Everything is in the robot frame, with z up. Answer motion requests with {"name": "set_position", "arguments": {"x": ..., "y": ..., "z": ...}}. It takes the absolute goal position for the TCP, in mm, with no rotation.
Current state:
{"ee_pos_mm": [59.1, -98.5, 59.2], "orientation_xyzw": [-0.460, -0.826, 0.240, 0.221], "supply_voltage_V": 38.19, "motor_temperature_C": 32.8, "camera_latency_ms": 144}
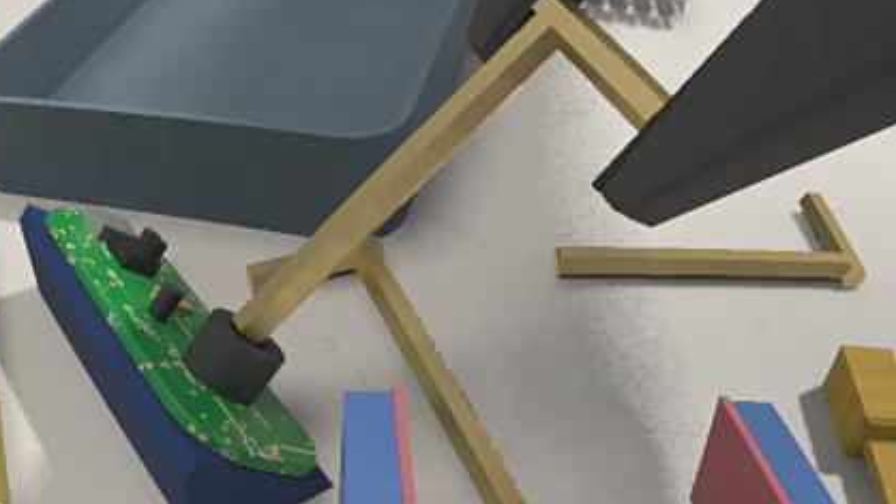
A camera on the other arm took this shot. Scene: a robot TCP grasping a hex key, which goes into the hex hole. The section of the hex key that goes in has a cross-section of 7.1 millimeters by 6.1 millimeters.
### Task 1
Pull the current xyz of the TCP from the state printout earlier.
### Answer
[59.1, -98.5, 59.2]
